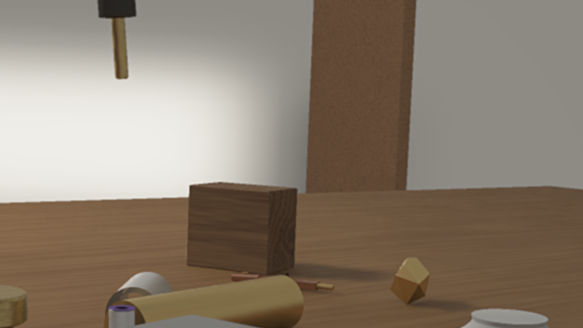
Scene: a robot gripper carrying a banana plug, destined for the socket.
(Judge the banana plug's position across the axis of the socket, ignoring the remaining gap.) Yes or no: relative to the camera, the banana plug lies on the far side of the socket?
No
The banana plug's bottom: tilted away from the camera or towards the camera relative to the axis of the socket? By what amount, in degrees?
1.4° towards
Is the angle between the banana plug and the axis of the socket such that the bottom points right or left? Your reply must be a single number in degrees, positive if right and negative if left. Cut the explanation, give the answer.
5.2
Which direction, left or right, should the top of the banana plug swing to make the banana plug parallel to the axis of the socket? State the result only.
Right
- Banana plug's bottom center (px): (122, 79)
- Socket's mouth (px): (122, 308)
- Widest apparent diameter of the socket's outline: 14 px
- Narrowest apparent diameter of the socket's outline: 3 px
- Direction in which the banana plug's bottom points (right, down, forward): [0.05, 0.99, 0.11]
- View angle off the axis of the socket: 78.8°
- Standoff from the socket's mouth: 69.0 mm
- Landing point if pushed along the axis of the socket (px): (117, 311)
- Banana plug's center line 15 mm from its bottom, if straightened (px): (123, 27)
